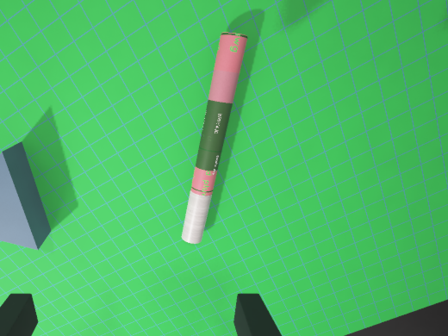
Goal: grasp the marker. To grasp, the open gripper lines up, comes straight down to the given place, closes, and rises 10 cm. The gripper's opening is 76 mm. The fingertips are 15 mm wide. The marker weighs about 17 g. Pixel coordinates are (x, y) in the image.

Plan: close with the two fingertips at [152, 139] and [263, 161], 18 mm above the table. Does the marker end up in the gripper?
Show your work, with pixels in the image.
Way in: clear.
Between the pads: nothing. They close 2 mm short of it.
Answer: No
